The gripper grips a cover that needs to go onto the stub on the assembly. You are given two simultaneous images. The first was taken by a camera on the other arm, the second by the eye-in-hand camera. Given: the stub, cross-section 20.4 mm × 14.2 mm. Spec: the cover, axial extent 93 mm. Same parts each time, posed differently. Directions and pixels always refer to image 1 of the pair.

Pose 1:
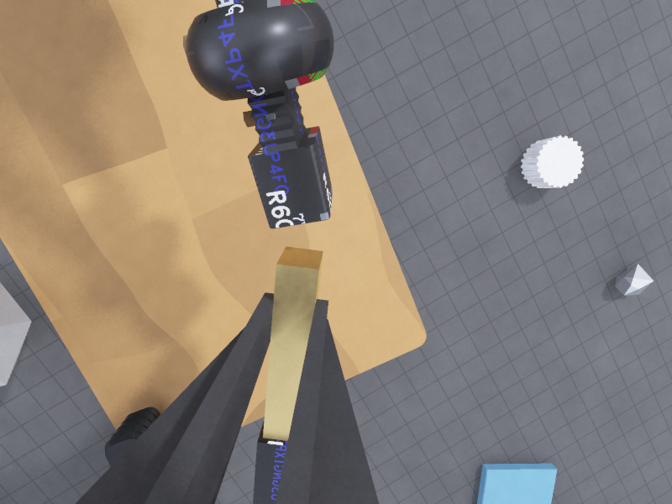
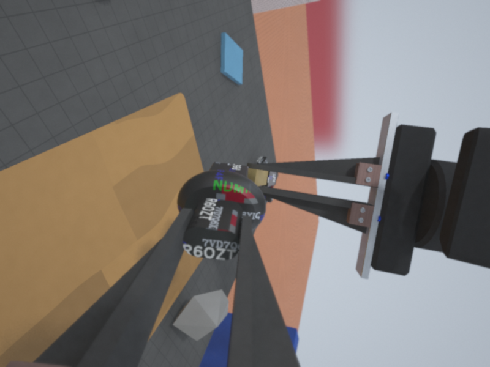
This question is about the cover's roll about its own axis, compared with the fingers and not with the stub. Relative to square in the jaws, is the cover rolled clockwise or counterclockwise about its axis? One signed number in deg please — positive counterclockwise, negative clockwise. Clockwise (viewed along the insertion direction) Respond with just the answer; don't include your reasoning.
0
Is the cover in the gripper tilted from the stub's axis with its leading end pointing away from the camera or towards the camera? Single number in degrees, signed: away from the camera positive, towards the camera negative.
11
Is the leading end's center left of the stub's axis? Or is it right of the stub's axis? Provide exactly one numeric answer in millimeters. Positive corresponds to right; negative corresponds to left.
-1.0
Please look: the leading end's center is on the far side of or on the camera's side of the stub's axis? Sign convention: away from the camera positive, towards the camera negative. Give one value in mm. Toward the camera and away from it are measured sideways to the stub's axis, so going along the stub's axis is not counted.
7.0
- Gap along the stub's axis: 15.9 mm

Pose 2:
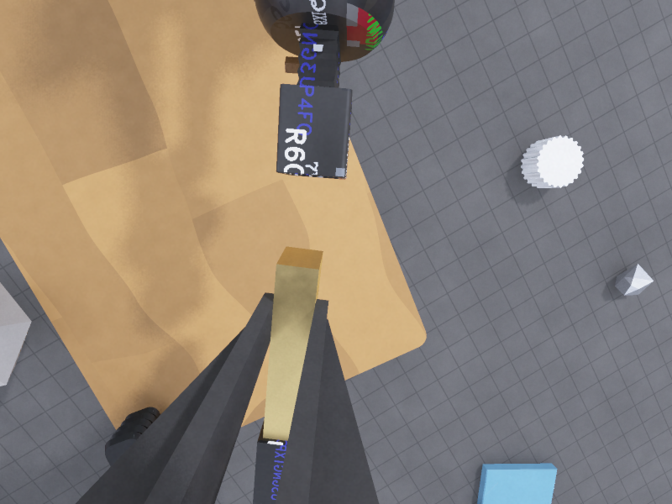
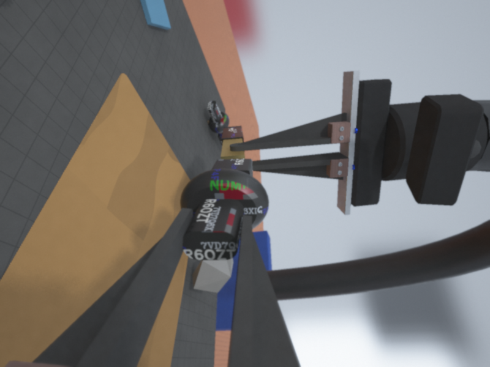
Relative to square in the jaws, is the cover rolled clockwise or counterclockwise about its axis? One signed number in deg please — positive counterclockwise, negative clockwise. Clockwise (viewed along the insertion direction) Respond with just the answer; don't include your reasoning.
10
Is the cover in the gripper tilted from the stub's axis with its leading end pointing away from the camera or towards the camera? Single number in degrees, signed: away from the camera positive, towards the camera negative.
-8
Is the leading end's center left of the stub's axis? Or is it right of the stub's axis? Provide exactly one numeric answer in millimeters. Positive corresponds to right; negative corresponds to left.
1.6
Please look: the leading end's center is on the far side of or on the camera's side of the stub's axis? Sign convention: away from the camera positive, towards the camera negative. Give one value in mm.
-1.4
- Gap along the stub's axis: 28.8 mm

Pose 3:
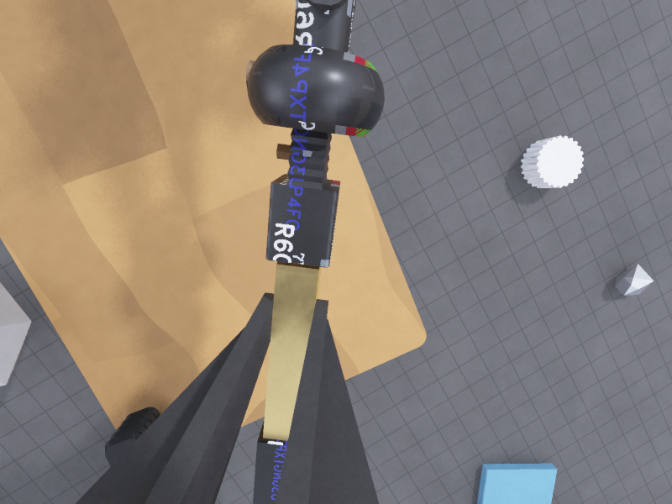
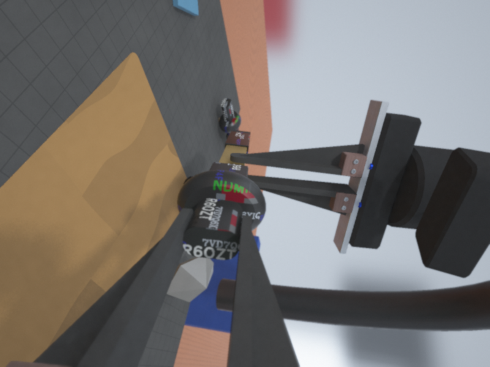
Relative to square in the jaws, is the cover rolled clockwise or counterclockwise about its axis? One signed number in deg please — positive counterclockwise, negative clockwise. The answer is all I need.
0
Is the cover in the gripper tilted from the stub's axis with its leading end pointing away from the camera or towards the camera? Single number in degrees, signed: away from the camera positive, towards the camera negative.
0
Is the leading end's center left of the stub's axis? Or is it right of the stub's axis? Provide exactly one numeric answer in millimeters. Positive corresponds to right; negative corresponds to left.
0.0
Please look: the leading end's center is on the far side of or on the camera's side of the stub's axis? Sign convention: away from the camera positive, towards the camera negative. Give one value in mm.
0.0
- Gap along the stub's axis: 2.0 mm

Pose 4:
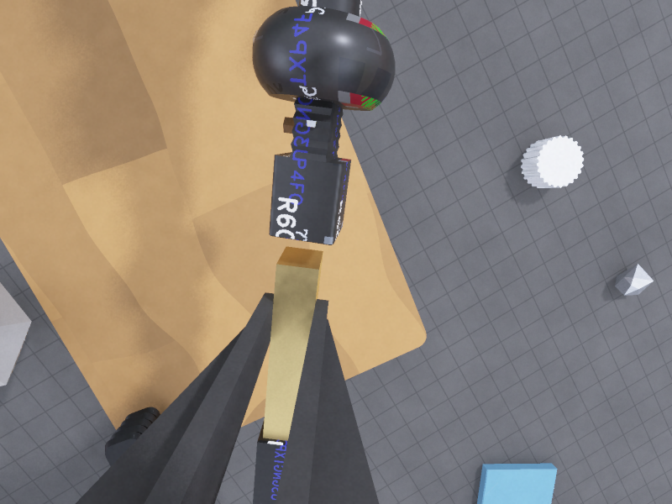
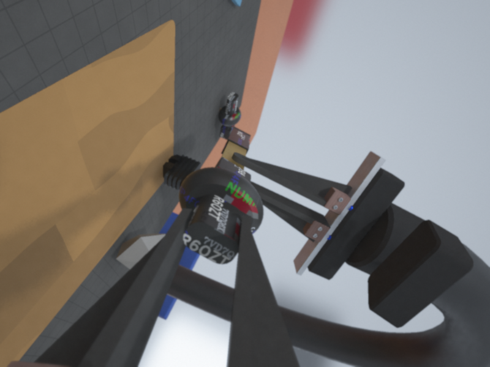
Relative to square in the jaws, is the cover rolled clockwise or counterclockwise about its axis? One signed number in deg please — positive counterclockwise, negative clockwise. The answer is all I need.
-26
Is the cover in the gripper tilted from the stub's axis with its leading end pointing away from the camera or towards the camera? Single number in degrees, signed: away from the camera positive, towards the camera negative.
0
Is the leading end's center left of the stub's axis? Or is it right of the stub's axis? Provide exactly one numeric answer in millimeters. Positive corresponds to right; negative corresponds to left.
1.6
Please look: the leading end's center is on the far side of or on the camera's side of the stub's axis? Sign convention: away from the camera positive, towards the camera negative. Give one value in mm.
-1.7
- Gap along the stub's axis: 10.3 mm

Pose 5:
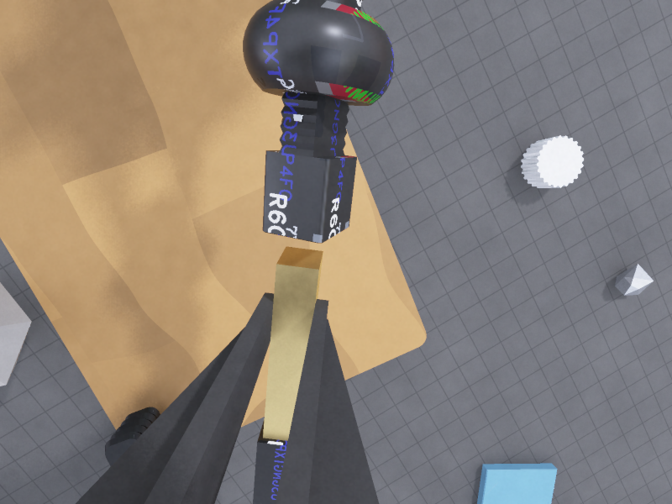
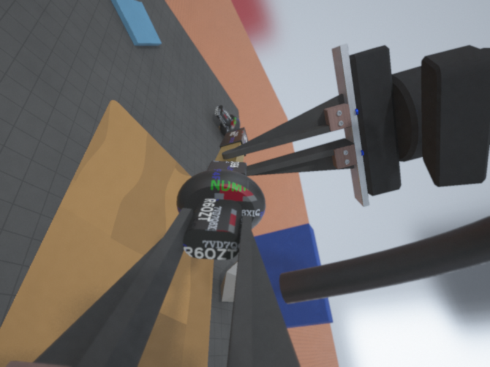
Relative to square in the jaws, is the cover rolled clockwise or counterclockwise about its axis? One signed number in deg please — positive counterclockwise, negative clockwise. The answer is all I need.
4
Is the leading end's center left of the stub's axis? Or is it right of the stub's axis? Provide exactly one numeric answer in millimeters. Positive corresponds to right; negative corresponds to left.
1.5
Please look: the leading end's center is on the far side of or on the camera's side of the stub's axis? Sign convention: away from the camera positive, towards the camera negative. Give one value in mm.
-3.9
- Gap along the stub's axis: 11.5 mm

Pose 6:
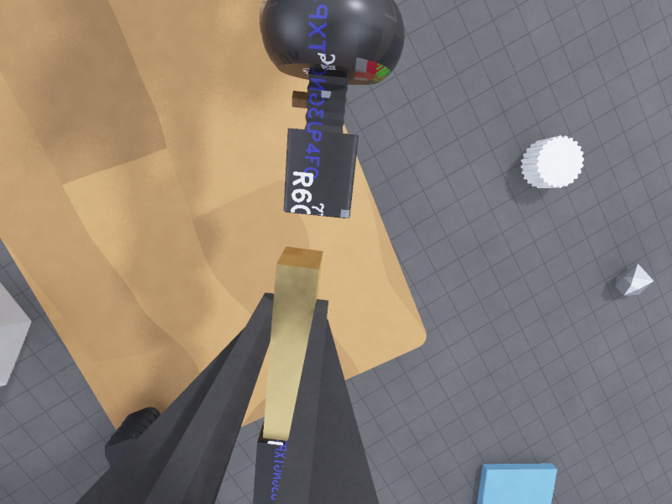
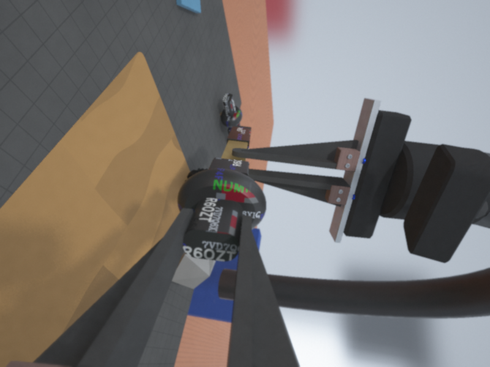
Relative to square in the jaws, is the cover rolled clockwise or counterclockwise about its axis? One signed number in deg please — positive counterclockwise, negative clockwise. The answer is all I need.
0
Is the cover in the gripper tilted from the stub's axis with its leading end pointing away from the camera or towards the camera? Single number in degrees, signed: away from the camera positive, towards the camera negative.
0
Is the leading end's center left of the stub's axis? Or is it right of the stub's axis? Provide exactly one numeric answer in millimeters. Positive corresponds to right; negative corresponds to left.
4.4
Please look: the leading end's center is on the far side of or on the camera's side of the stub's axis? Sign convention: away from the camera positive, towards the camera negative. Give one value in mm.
-0.4
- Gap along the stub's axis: 18.5 mm
